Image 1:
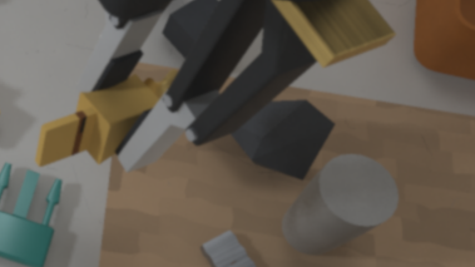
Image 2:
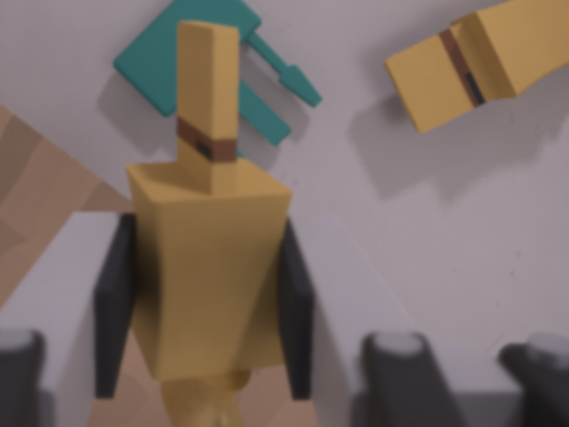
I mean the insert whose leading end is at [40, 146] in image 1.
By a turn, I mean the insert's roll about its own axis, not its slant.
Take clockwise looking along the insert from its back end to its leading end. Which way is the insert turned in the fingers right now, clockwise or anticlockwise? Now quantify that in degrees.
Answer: 16° clockwise
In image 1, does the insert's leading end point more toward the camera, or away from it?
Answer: Toward
